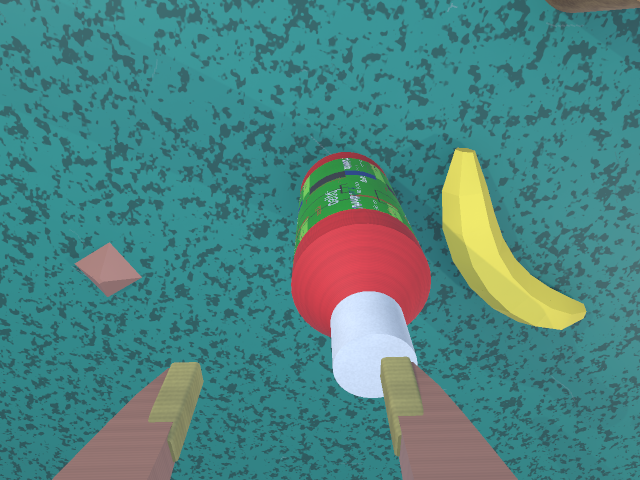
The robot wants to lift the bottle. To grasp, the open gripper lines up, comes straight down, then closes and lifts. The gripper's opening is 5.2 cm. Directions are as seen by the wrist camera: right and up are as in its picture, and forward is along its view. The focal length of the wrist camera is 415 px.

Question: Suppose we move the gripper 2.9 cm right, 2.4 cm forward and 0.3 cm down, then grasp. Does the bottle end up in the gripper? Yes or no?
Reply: Yes

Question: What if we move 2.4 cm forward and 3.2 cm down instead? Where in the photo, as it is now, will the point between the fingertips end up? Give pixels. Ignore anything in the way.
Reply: [296, 439]

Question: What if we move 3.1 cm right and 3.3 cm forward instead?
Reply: [380, 342]
